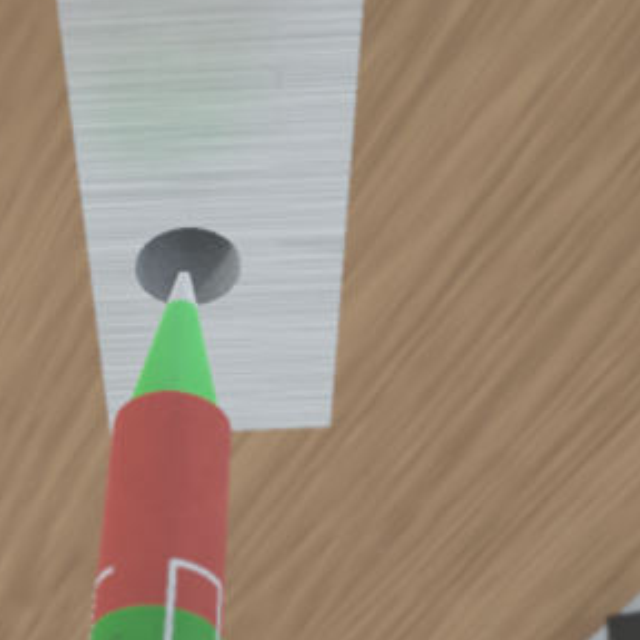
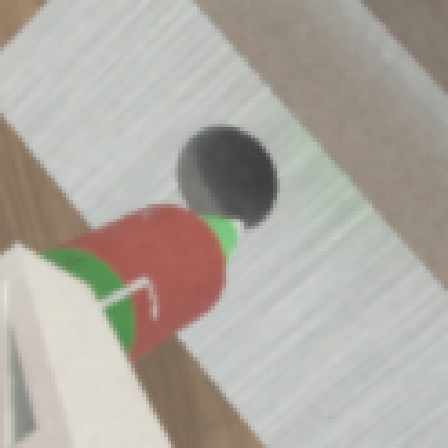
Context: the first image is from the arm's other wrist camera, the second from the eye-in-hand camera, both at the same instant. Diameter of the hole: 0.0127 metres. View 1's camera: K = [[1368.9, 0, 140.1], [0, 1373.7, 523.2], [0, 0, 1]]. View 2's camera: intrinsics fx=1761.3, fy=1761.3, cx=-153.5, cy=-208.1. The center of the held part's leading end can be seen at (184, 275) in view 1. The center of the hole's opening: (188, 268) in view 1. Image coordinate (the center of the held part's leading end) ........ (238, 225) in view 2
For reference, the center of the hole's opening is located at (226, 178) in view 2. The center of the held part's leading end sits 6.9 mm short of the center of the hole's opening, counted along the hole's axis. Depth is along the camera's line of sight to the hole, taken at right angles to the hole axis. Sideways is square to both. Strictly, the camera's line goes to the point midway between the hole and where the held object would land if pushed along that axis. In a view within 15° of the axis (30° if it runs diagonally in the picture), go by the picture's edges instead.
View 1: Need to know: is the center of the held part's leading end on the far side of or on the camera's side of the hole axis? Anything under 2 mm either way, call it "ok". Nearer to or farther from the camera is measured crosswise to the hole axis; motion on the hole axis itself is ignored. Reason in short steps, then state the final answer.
View 1: leading end at (184, 275), hole at (188, 268)
View 2: leading end at (238, 225), hole at (226, 178)
Let g be the gap along the axis, d the offset away from view 1's camera, and s the offset to the right in view 1
s ≈ -0.5 mm
In view 1 it looks 0.8 mm out along the axis: 0.69 g + 0.72 d = 0.8
In view 2 it looks 5.2 mm across the axis (down is positive): -0.97 d + 0.23 s = 5.2
Solving: g = 6.9 mm, d = -5.5 mm
Answer: camera's side

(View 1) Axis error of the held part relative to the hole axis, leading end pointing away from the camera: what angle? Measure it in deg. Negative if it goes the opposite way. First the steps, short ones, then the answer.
Leading end at (184, 275)
30 mm back along its center line: (168, 486)
If it were straight, that would be at (189, 488)
The difference has a component of 1.4 px towards the camera
At about 6.09 px/mm, that's 1.4 / 6.09 = 0.2 mm
Its rear end leans asin(0.2 / 30) = 0° that way
Answer: 0

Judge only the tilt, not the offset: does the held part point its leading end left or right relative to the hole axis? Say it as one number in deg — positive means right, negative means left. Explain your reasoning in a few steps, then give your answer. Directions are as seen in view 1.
Leading end at (184, 275)
30 mm back along its center line: (168, 486)
If it were straight, that would be at (189, 488)
The difference has a component of 21.7 px left
At about 10.02 px/mm, that's 21.7 / 10.02 = 2.2 mm
Its rear end leans asin(2.2 / 30) = 4° that way, so its leading end points right
Answer: 4
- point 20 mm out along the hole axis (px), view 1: (191, 395)
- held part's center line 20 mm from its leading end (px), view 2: (177, 258)
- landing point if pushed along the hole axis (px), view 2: (260, 213)
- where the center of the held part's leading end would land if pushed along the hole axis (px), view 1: (182, 233)

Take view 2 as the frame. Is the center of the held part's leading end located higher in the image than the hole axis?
no
